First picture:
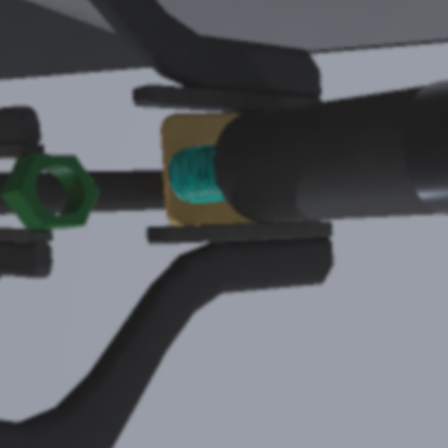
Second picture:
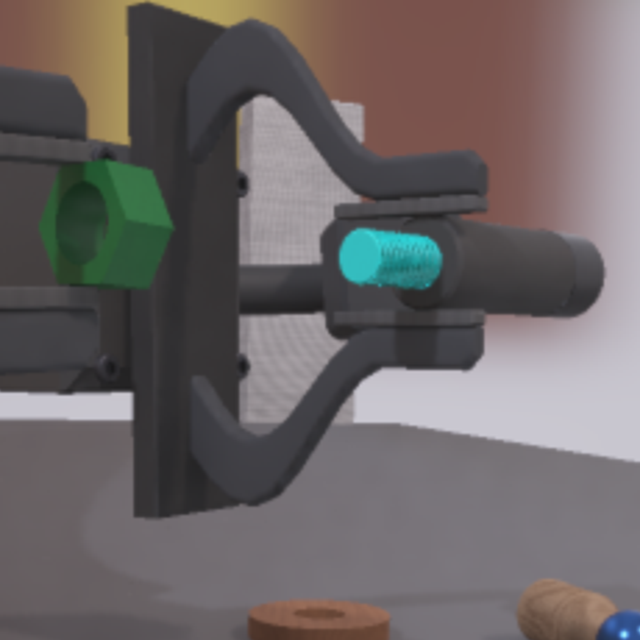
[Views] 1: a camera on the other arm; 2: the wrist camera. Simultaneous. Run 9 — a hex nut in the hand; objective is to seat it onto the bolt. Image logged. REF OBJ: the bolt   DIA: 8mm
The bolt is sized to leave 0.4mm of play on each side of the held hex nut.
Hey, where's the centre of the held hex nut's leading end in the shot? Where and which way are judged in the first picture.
(61, 190)
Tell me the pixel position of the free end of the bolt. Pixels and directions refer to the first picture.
(190, 175)
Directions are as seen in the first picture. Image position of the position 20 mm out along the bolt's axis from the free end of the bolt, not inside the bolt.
(114, 183)
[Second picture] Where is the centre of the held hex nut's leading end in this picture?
(129, 231)
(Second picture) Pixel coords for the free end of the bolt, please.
(359, 256)
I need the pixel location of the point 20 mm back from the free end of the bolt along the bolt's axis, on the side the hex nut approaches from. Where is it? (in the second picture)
(261, 247)
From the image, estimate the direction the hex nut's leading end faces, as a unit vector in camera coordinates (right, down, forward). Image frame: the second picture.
[0.62, -0.04, 0.78]
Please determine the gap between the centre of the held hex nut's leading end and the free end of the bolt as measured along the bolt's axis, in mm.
47 mm
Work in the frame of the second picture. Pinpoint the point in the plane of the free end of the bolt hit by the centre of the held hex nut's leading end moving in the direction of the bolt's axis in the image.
(388, 256)
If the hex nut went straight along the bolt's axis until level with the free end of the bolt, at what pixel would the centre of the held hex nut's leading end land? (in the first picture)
(222, 174)
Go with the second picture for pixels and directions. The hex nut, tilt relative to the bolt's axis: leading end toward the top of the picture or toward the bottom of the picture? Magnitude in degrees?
down, 3°
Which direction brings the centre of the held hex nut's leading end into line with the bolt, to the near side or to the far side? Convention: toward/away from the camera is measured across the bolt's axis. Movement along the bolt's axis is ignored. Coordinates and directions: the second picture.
far side
